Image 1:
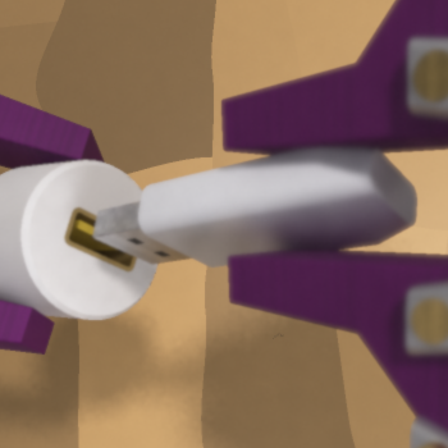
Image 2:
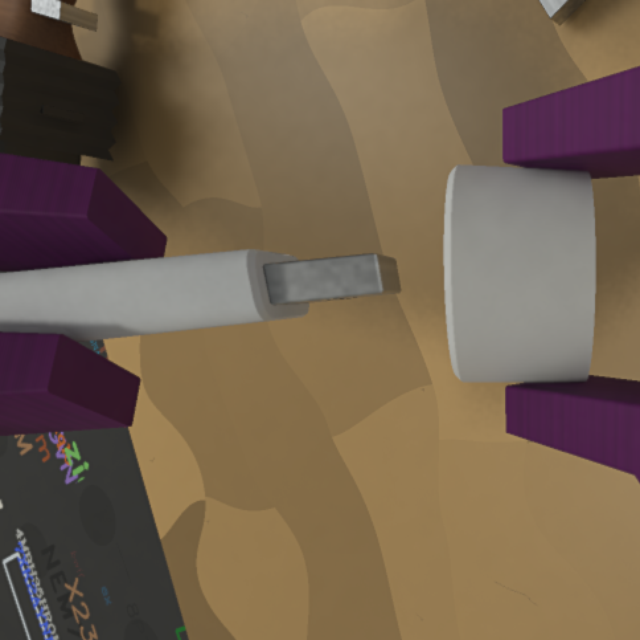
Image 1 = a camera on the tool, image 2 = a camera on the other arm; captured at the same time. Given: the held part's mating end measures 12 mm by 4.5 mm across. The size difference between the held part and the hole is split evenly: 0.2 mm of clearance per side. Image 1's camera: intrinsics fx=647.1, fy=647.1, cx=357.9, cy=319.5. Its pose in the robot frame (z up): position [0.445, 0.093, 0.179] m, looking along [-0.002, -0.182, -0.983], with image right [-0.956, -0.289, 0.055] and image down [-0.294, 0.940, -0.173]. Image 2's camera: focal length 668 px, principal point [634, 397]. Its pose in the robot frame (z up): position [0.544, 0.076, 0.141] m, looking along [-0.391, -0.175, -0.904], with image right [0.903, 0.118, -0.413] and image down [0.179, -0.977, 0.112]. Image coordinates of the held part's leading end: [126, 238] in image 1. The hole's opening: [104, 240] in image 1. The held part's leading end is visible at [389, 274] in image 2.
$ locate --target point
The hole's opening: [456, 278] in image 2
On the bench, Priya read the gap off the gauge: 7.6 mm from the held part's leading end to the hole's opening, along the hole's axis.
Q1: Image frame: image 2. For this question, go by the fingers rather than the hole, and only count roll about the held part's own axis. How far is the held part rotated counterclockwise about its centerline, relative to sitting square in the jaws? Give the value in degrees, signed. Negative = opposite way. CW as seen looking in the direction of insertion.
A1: -24.9
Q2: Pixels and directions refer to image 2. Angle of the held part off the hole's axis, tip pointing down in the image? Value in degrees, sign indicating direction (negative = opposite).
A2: -7.5
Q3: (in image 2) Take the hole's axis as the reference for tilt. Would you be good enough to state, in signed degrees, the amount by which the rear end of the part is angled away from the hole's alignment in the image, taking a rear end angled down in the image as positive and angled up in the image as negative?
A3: +7.5°
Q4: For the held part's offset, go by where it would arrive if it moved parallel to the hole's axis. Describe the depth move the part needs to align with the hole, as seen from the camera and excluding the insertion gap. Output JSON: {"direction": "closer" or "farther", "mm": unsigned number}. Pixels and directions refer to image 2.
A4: {"direction": "farther", "mm": 1.7}
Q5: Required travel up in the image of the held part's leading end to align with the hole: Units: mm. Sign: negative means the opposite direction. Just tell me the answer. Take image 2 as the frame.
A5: -0.4
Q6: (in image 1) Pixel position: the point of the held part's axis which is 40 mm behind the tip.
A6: [343, 198]
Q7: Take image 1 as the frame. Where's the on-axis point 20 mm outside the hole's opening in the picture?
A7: [190, 240]
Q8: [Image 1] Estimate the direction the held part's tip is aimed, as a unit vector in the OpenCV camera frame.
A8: [-0.87, 0.06, 0.50]
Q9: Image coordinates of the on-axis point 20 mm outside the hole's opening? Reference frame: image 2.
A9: [284, 275]
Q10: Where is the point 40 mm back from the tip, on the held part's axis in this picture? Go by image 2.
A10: [20, 312]
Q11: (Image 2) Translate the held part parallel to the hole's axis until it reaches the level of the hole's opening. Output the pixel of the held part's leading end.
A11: [454, 275]
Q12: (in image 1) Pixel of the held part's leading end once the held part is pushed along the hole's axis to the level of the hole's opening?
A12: [95, 239]
